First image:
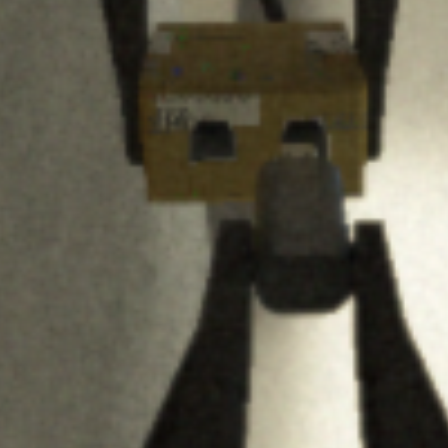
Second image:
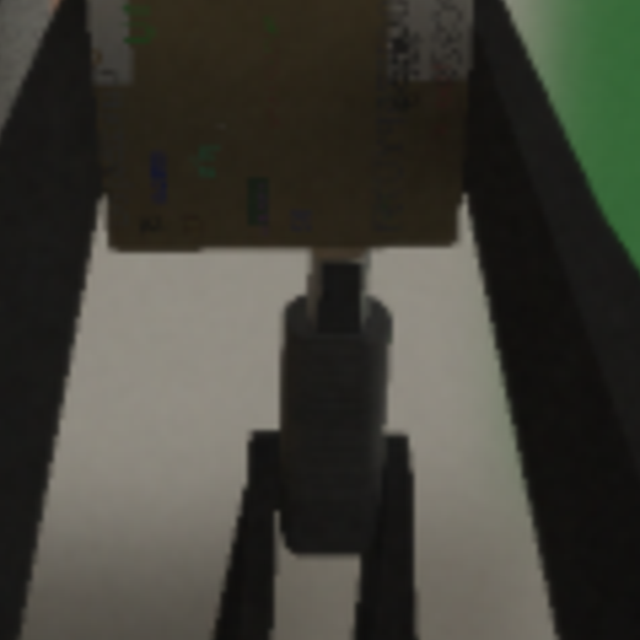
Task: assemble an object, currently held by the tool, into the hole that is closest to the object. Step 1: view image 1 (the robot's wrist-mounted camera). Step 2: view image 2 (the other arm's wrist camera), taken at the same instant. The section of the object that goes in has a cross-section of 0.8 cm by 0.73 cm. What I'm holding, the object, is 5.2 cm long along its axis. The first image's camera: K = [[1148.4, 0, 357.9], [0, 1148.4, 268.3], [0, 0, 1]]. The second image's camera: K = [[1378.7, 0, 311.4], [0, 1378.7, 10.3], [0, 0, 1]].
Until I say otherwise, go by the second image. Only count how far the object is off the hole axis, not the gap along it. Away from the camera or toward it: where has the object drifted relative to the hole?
Away from it

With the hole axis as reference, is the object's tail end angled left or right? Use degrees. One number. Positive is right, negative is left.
-2

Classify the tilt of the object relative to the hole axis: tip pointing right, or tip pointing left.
right

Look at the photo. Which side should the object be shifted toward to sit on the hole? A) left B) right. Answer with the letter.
B
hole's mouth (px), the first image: [304, 139]
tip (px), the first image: [296, 161]
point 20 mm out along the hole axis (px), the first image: [310, 175]
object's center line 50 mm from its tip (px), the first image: [303, 278]
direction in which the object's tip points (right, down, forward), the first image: [-0.07, -0.42, 0.90]
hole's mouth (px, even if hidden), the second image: [355, 208]
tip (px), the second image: [340, 243]
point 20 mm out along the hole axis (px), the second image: [353, 331]
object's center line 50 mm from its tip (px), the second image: [328, 520]
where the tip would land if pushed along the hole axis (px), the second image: [340, 199]
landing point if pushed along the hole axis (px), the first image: [295, 149]

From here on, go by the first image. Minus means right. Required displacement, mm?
-2.0 mm

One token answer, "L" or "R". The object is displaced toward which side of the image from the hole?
L
